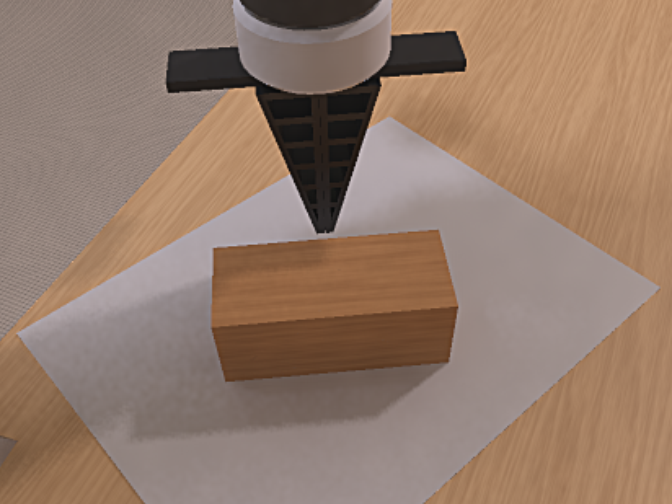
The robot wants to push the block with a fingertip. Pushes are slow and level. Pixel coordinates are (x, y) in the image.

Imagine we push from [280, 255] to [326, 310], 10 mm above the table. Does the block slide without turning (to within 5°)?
Yes.
